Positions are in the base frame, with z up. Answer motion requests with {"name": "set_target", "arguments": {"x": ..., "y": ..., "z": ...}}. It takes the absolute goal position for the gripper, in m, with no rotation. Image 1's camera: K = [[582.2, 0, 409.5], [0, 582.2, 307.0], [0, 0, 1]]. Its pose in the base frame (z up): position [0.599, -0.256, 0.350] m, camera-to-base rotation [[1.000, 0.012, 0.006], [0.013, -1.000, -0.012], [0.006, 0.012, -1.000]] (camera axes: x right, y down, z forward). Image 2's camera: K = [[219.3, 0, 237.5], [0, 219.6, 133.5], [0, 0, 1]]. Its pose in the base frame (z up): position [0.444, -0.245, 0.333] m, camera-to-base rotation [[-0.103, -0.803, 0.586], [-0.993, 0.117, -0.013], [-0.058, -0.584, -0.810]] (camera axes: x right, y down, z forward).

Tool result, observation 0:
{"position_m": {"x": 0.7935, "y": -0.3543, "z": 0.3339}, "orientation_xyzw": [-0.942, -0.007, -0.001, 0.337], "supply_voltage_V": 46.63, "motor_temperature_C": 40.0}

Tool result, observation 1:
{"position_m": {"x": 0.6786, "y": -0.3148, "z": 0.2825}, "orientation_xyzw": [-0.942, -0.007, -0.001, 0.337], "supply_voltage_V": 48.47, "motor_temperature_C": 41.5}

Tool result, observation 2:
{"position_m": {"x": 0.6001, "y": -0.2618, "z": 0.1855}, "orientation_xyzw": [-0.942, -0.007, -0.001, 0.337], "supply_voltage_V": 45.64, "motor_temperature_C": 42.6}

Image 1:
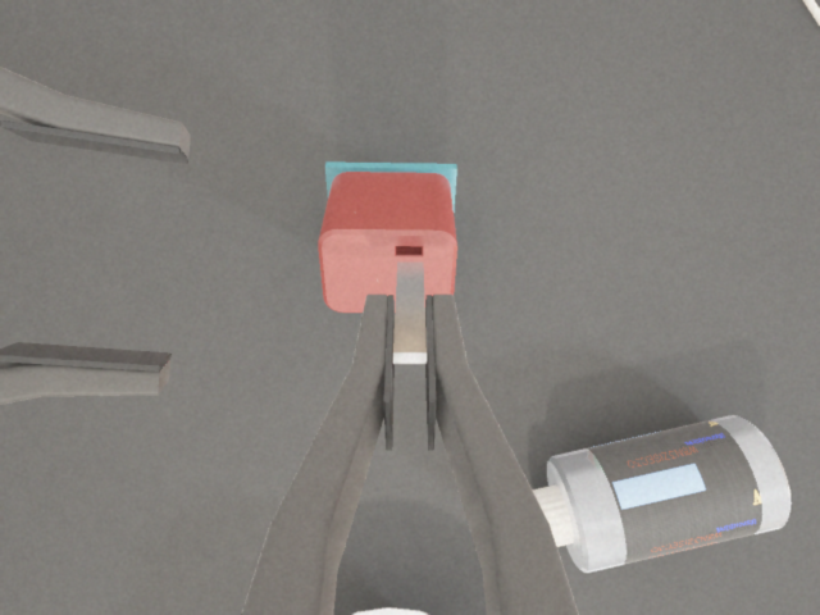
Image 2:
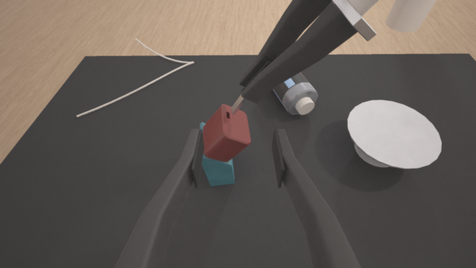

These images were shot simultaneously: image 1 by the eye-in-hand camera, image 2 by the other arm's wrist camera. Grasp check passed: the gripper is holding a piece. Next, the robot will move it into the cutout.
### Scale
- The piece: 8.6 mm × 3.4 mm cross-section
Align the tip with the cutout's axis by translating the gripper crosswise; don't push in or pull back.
{"name": "set_target", "arguments": {"x": 0.5995, "y": -0.2608, "z": 0.1863}}
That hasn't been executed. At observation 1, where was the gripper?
{"x": 0.6786, "y": -0.3148, "z": 0.2825}
